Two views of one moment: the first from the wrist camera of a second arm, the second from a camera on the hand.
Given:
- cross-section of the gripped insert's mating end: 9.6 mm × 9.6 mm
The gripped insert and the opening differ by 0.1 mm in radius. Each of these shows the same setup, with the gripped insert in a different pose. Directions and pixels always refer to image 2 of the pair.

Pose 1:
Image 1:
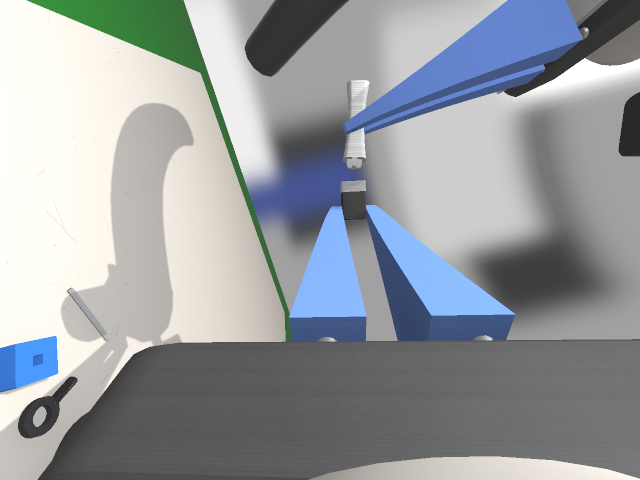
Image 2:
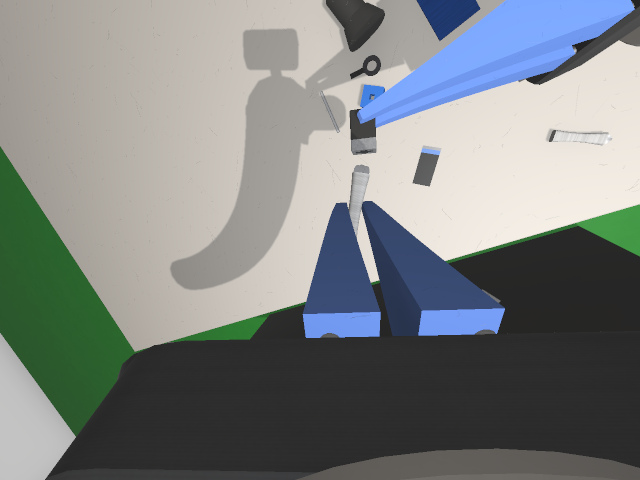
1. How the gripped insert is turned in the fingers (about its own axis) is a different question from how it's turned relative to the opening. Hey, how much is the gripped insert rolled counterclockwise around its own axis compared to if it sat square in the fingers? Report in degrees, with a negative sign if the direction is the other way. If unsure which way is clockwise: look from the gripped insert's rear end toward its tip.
8
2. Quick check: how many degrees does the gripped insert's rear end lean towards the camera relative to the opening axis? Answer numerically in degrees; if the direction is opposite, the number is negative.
5
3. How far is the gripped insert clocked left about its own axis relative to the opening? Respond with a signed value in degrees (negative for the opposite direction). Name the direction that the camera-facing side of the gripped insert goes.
-2
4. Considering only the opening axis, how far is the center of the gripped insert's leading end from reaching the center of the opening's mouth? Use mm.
8.8 mm

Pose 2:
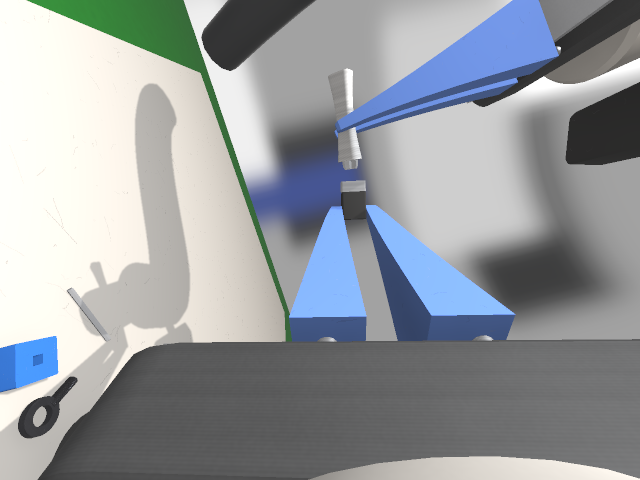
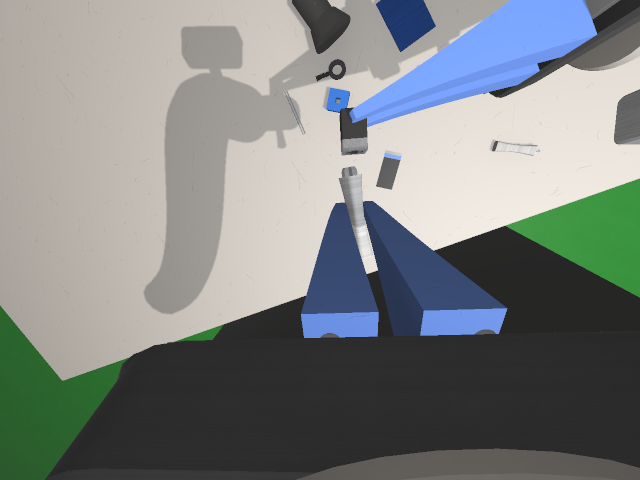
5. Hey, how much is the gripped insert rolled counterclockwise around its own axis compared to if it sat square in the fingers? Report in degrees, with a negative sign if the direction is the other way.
-32
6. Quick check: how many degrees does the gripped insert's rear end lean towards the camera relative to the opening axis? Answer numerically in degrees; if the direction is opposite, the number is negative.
-6
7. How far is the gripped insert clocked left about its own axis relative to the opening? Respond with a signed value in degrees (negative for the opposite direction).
-32
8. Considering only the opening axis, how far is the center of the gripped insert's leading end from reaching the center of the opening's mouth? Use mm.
8.6 mm

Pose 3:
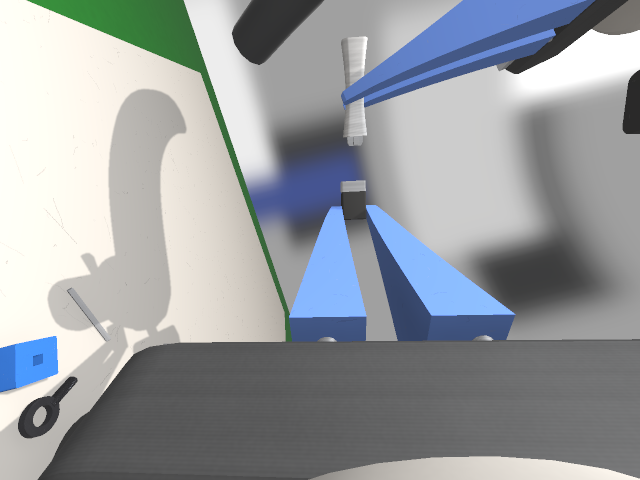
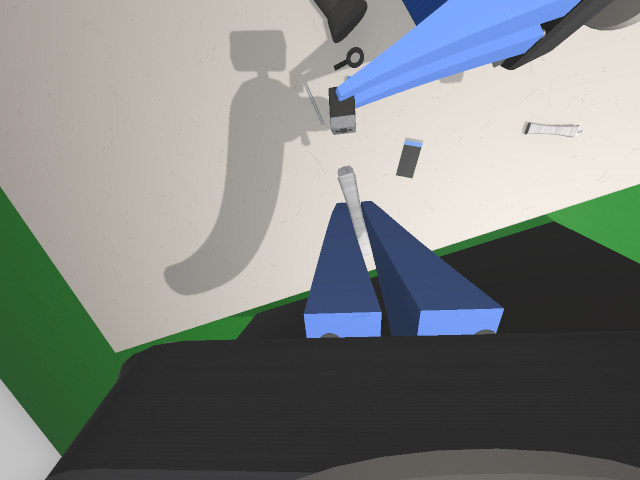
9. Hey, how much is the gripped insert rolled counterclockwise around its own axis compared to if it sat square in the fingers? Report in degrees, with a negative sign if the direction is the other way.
12
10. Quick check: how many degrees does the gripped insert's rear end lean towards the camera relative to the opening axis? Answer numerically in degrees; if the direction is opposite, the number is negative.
1
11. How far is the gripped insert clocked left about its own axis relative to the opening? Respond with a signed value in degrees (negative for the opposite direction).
4
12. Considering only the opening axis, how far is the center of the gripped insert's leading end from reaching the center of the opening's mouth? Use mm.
22.8 mm

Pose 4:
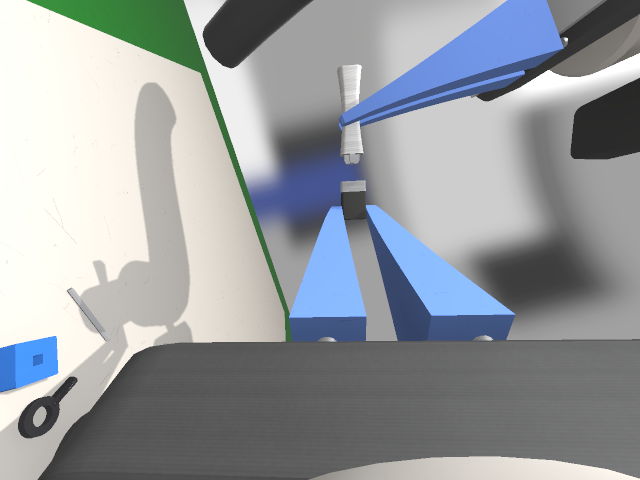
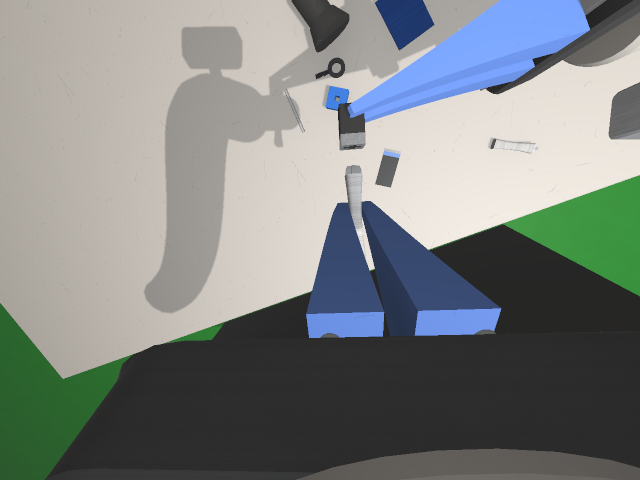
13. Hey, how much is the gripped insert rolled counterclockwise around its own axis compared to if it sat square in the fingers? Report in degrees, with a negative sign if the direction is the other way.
0
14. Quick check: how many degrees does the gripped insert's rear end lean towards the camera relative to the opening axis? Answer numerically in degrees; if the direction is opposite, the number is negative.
0
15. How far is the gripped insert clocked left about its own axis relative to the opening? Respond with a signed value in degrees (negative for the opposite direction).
0
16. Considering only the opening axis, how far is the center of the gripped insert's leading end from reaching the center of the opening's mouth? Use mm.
11.5 mm

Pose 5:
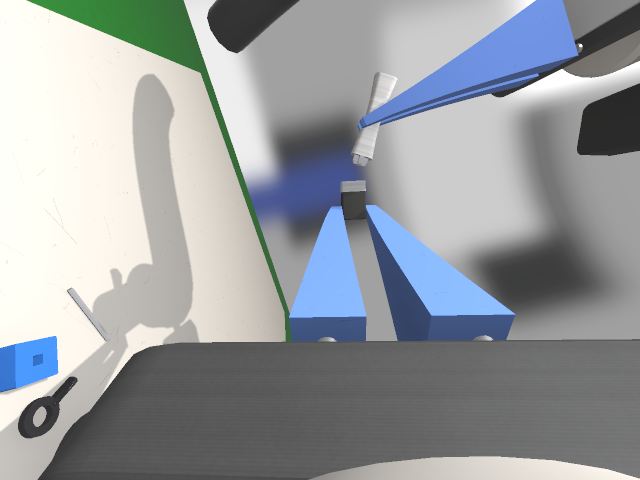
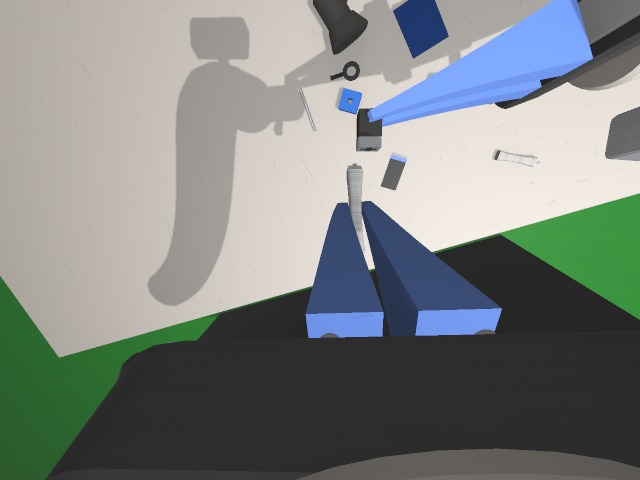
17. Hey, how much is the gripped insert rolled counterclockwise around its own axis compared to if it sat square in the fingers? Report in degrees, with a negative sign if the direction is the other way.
2
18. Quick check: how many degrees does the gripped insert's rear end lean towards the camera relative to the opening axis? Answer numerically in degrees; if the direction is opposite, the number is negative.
19
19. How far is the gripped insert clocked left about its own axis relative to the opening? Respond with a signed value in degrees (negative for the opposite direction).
3
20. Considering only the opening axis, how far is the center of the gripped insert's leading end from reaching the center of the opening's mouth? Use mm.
11.8 mm

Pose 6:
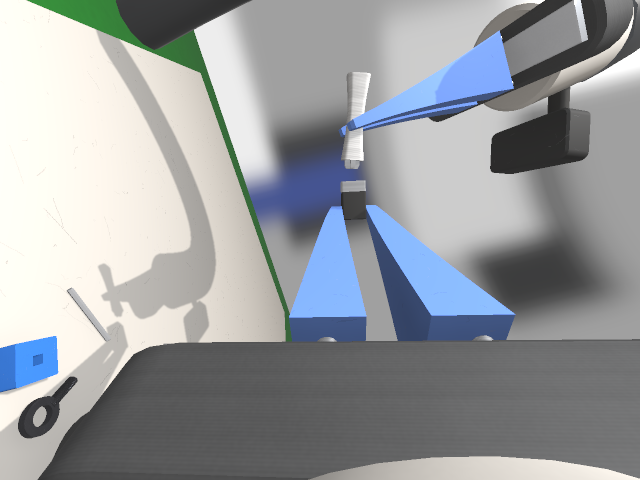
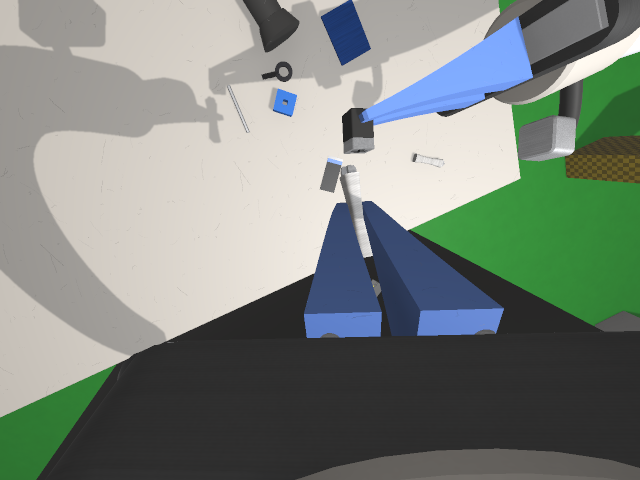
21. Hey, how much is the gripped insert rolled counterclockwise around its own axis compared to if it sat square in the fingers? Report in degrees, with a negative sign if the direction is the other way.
-14
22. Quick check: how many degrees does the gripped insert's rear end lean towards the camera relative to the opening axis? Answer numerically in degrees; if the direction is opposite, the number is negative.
3
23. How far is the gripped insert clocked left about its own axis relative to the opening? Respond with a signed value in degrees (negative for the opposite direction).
6
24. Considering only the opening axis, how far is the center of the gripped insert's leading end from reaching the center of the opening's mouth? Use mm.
9.3 mm
